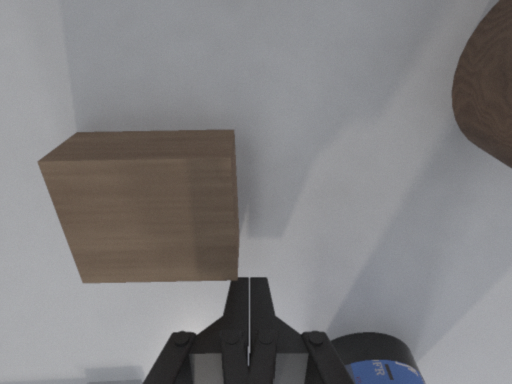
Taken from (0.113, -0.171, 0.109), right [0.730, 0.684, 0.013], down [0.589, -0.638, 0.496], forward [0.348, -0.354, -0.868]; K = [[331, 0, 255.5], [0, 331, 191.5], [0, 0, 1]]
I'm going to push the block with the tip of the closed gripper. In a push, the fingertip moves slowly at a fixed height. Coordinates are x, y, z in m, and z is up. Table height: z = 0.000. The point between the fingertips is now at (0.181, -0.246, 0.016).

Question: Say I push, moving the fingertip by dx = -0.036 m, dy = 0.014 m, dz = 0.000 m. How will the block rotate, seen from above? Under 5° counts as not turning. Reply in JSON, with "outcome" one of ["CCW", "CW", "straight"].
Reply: {"outcome": "CCW"}

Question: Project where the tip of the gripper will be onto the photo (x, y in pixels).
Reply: (200, 227)

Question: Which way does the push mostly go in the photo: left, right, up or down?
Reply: up

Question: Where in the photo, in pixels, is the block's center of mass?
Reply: (157, 207)

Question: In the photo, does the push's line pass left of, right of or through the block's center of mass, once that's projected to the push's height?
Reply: Right of it

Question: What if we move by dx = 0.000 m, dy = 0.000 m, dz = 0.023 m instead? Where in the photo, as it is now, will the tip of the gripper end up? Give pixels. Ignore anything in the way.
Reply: (248, 351)

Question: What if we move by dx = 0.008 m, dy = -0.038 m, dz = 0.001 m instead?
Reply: (204, 353)
